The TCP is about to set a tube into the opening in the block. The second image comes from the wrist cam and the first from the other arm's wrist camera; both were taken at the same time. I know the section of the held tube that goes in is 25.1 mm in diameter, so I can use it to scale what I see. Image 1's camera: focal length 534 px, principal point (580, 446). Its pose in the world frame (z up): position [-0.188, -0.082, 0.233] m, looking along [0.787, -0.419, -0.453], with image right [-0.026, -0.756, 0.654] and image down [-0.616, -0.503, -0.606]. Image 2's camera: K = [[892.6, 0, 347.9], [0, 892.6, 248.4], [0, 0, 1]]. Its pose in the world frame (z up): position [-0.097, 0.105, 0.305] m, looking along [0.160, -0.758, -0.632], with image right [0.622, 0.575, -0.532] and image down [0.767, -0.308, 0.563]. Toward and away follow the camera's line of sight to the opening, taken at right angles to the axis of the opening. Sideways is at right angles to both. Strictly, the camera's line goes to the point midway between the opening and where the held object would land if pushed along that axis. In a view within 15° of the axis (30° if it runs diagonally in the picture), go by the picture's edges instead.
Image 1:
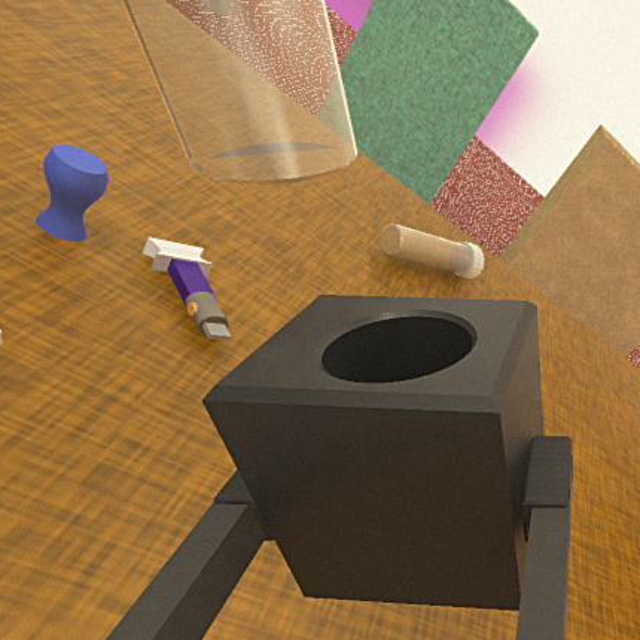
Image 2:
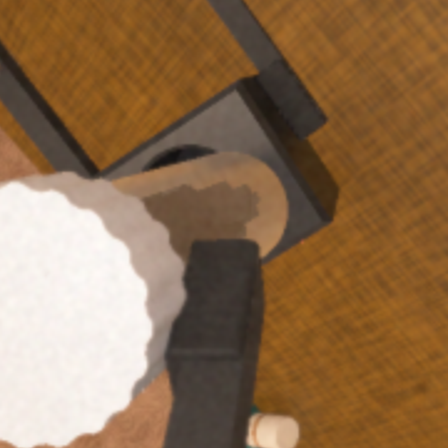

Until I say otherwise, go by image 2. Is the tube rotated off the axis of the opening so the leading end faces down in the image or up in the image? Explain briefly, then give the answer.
Leading end at (232, 208)
50 mm back along its center line: (158, 247)
If it were straight, that would be at (187, 261)
The difference has a component of 13.8 px up in the image
At about 5.84 px/mm, that's 13.8 / 5.84 = 2.4 mm
Its back end leans asin(2.4 / 50) = 3° that way, so its leading end points down in the image
So: Down
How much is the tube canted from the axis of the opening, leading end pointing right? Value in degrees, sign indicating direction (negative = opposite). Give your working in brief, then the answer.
Leading end at (232, 208)
50 mm back along its center line: (158, 247)
If it were straight, that would be at (187, 261)
The difference has a component of 29.4 px left
At about 5.97 px/mm, that's 29.4 / 5.97 = 4.9 mm
Its back end leans asin(4.9 / 50) = 6° that way, so its leading end points right
So: 6
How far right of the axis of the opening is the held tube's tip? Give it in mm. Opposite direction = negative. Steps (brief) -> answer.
Leading end at (232, 208), opening at (192, 203)
Gap along the axis ≈ 30.3 mm
Pushed straight in, it lands at (250, 186)
Its miss has a component of 59.4 px right
Scale that way ≈ 3.9 px/mm
Offset = 59.4 / 3.9 = 15.2 mm
So: 15.2
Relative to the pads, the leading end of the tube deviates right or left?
Right
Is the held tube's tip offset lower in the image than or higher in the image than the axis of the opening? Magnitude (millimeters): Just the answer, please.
4.5 mm higher
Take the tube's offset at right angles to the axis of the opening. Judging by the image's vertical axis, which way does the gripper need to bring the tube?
Down
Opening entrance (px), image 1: (398, 342)
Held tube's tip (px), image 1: (279, 161)
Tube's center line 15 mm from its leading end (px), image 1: (244, 50)
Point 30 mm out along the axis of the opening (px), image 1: (357, 170)
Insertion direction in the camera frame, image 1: [0.00, 0.79, 0.62]
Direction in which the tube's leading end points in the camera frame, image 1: [-0.05, 0.72, 0.69]
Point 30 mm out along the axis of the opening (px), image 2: (165, 227)
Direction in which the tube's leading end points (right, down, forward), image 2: [0.12, -0.18, 0.98]
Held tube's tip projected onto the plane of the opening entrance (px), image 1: (331, 329)
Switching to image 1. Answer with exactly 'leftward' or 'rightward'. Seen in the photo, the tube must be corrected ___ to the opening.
rightward
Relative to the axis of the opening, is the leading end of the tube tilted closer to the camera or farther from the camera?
Farther
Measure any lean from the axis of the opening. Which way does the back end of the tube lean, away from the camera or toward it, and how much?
Toward the camera, 6 degrees.
